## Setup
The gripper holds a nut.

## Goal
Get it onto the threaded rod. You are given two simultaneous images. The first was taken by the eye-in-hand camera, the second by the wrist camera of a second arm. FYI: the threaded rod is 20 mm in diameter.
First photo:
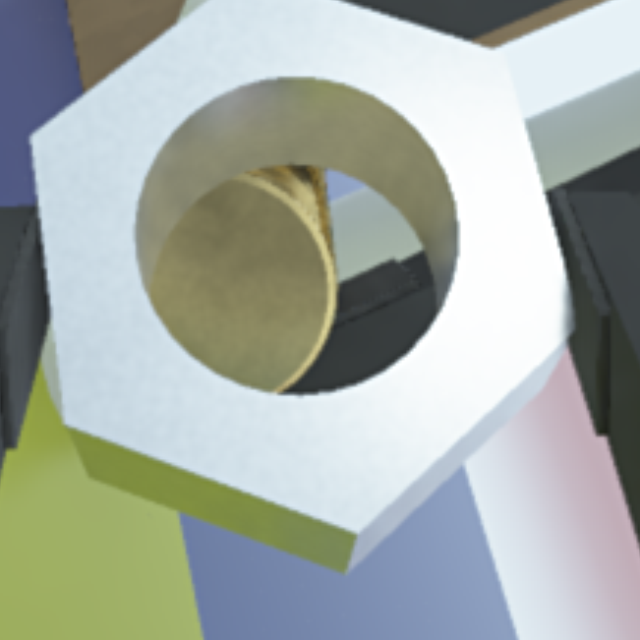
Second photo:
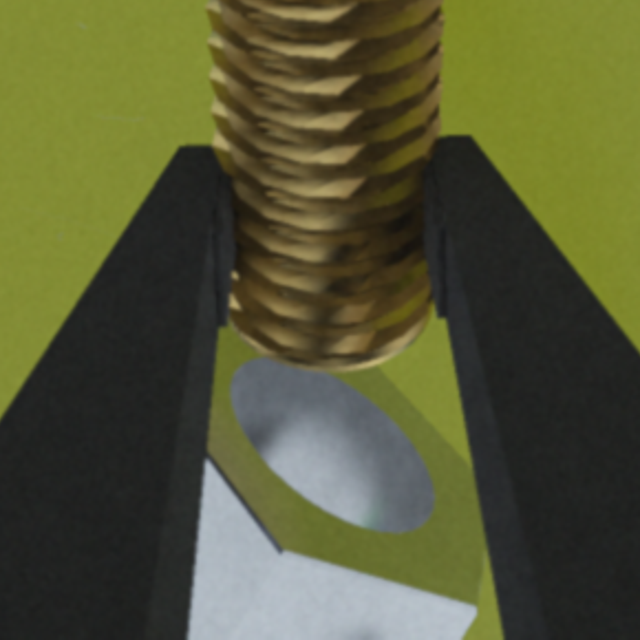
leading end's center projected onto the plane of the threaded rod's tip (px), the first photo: (291, 263)
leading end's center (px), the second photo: (332, 438)
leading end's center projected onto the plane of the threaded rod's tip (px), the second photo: (332, 350)
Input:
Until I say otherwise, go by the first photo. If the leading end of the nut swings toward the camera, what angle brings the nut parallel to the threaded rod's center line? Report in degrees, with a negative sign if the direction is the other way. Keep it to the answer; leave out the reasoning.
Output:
33
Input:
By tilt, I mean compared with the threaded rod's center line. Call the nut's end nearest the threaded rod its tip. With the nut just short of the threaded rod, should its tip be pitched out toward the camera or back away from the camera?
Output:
Out toward the camera
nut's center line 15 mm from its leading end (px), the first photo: (297, 237)
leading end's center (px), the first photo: (293, 302)
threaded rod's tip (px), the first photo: (212, 292)
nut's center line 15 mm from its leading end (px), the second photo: (252, 572)
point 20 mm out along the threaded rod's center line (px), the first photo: (201, 382)
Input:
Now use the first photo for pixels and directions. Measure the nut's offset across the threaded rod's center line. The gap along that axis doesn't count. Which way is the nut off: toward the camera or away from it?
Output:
Toward the camera, 2.6 mm.
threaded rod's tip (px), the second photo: (328, 297)
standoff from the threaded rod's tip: 10.1 mm
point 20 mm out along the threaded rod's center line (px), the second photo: (330, 460)
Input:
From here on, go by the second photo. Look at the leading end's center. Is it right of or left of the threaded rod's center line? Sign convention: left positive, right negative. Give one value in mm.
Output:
-0.2
